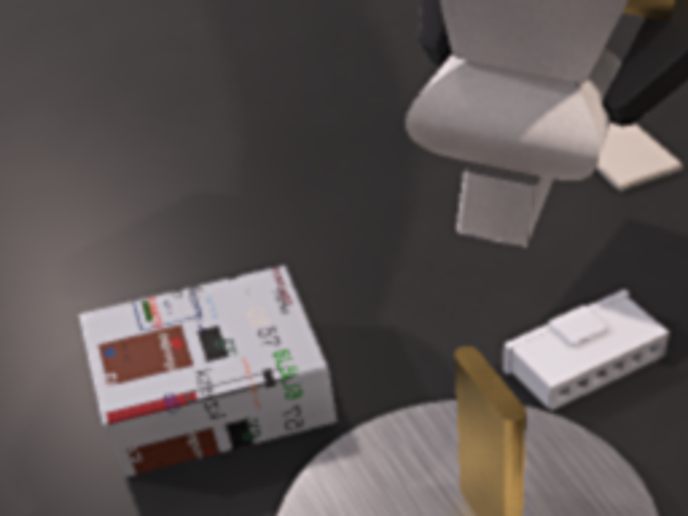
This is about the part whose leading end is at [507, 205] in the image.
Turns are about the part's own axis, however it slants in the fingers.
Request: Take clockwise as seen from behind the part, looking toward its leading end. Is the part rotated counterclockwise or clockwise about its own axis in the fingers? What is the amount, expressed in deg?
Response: counterclockwise, 24 deg
